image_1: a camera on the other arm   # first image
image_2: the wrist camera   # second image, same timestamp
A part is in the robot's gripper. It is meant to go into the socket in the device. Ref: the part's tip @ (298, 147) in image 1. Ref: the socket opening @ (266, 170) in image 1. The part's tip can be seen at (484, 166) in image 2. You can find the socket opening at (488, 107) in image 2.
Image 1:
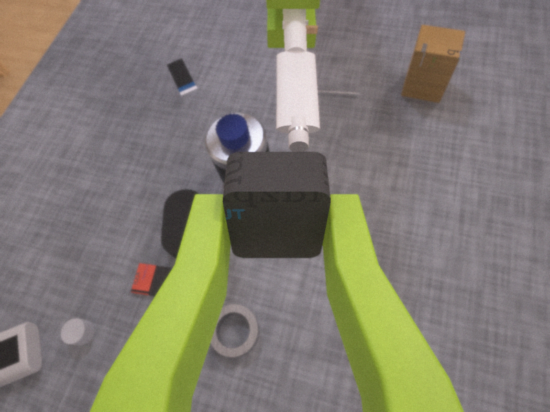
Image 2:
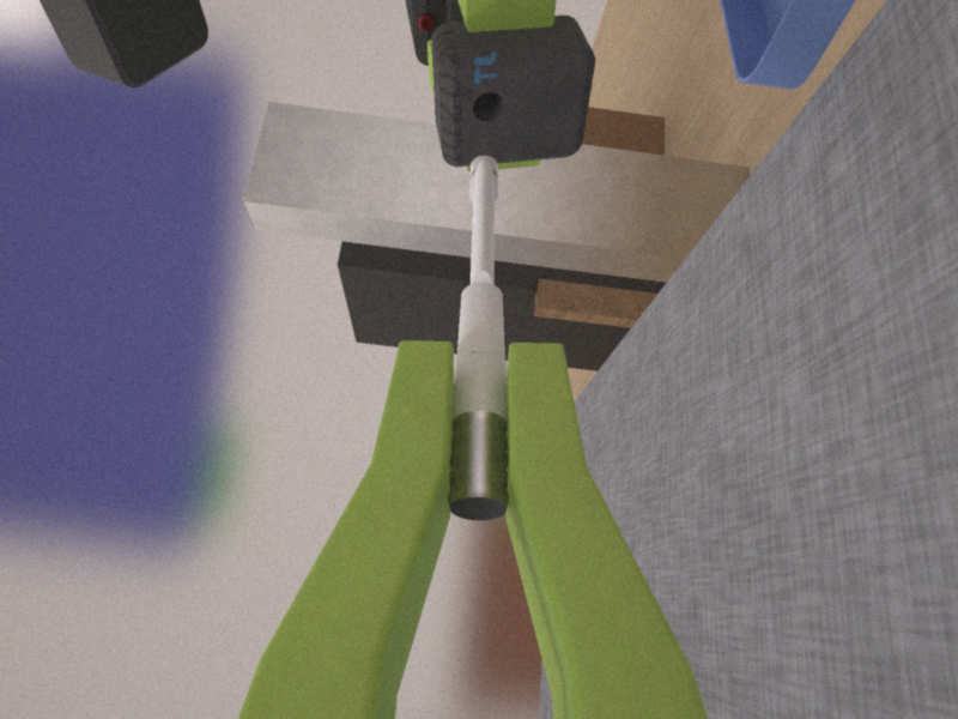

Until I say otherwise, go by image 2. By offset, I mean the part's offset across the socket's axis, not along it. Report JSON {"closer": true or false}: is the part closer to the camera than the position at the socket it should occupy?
{"closer": false}

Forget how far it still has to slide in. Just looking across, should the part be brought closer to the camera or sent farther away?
closer

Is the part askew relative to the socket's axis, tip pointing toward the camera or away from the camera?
away

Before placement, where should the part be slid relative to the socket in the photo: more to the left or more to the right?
It should be slid more to the right.

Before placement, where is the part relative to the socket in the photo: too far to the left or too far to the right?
It's too far to the left.

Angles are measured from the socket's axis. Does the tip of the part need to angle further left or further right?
Further left

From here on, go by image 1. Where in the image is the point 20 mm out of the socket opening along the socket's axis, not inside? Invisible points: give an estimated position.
(267, 124)

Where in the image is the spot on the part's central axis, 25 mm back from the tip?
(296, 84)

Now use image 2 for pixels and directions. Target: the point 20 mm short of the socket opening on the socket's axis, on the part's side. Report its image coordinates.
(505, 164)

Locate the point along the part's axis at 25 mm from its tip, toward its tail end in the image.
(482, 246)

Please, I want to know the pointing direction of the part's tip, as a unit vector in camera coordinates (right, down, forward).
[0.02, -0.80, 0.61]

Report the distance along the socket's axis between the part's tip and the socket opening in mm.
7.5 mm

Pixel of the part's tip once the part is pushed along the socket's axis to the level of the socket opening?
(478, 146)

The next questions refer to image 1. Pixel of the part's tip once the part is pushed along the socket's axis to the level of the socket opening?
(299, 165)
